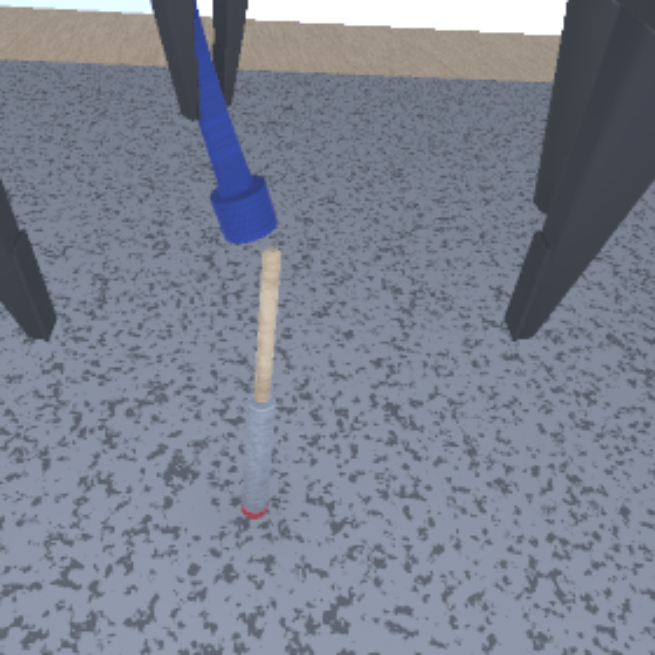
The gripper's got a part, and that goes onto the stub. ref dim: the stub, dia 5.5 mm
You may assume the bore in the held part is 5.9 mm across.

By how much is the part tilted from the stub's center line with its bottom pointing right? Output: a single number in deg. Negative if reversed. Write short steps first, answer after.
Bottom at (251, 229)
30 mm back along its center line: (217, 130)
If it were straight, that would be at (255, 127)
The difference has a component of 38.1 px left
At about 3.84 px/mm, that's 38.1 / 3.84 = 9.9 mm
Its upper end leans asin(9.9 / 30) = 19° that way, so its bottom points right
Answer: 19
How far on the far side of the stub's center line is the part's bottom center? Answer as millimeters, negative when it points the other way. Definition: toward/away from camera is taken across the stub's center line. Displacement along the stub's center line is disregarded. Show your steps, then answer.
Bottom at (251, 229), stub at (272, 249)
Gap along the axis ≈ 3.6 mm
Pushed straight on, it lands at (250, 240)
Its miss has a component of 7.9 px to the far side
Scale that way ≈ 1.75 px/mm
Offset = 7.9 / 1.75 = 4.5 mm
Answer: 4.5
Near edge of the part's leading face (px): (249, 243)
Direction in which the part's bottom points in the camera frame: [0.27, 0.80, 0.54]
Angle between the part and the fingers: 20 degrees
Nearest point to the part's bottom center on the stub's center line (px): (273, 238)
